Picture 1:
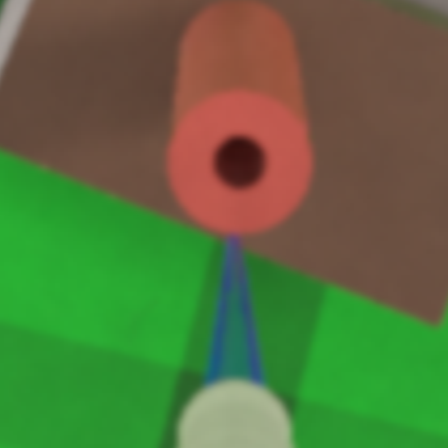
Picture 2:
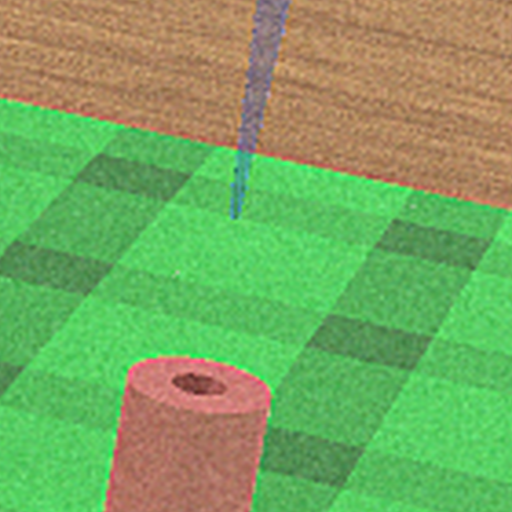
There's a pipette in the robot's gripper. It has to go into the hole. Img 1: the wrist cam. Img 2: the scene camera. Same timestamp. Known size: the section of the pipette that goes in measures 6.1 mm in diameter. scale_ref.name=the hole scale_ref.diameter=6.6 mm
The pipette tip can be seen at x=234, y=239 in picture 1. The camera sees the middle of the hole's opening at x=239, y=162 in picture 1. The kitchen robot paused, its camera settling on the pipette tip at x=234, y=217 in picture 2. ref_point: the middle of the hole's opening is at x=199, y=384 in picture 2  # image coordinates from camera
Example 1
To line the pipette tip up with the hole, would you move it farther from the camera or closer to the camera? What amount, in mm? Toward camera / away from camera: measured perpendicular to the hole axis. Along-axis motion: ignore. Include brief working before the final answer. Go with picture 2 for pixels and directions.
Picture 2: tip at x=234, y=217, hole at x=199, y=384
Picture 1: tip at x=234, y=239, hole at x=239, y=162
Let g be the gap along the axis, d the offset away from picture 2's camera, and s the offset to the right in picture 2
s ≈ 0.5 mm
In picture 2 it looks 19.8 mm out along the axis: 0.93 g + 0.36 d = 19.8
In picture 1 it looks 8.1 mm out along the axis: 0.27 g + 0.96 d - 0.09 s = 8.1
Solving: g = 20.2 mm, d = 2.8 mm
Answer: Closer, 2.8 mm

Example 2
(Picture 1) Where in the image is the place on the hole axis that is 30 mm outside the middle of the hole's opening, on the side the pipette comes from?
x=240, y=241

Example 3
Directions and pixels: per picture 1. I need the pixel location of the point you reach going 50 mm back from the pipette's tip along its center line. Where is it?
x=234, y=427

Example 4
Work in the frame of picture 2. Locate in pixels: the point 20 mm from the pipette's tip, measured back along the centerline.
x=264, y=52

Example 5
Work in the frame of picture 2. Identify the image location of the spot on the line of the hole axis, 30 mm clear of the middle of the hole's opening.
x=243, y=143

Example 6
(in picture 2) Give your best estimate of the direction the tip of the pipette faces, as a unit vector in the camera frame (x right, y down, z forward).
[-0.10, 0.89, 0.44]

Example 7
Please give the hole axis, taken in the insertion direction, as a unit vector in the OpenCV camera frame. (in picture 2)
[-0.10, 0.89, 0.44]

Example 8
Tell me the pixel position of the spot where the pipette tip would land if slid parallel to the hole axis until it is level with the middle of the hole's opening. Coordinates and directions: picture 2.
x=204, y=376

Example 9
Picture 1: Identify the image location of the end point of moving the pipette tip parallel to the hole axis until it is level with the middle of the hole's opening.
x=233, y=186
